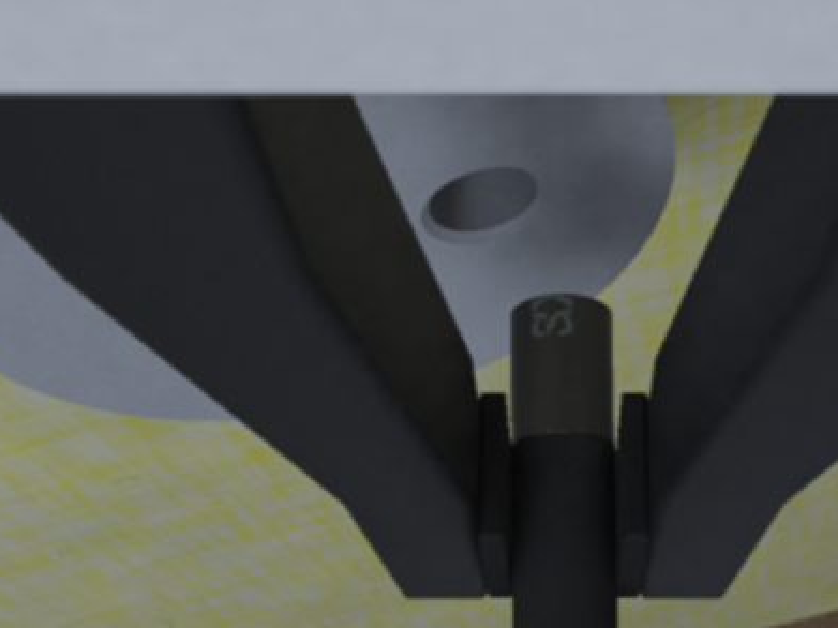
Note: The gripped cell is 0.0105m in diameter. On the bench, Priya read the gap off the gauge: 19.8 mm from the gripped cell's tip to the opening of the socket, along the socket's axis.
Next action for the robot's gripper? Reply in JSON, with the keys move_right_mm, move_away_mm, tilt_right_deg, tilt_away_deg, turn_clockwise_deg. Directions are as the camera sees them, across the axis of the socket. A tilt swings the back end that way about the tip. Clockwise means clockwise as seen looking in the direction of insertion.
{"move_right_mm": -5.0, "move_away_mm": 9.5, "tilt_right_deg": 14, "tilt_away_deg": -5, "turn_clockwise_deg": 0}
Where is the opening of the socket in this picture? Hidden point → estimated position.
(485, 207)
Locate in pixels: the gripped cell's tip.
(561, 311)
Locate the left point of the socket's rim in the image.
(431, 222)
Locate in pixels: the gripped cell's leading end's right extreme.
(610, 309)
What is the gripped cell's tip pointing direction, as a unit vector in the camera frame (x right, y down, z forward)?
[-0.01, -0.99, 0.17]
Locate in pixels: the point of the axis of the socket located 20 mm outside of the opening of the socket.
(526, 365)
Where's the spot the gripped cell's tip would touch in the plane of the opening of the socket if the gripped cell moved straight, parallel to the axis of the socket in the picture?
(516, 147)
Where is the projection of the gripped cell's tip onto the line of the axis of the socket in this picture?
(526, 363)
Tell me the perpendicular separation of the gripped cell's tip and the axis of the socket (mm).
10.7 mm
